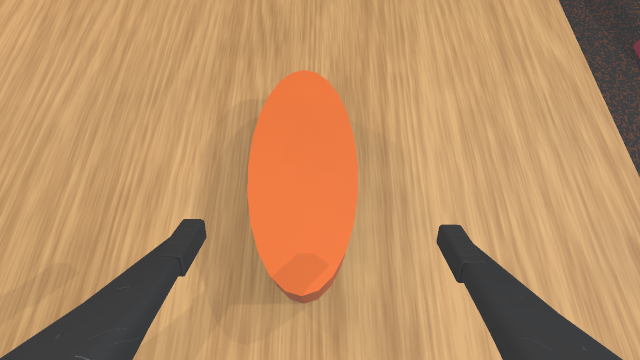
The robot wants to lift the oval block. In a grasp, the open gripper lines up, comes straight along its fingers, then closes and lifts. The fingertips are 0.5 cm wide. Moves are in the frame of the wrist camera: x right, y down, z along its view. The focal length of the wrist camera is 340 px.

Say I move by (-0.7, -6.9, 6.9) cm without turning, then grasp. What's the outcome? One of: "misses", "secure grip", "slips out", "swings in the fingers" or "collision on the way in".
misses
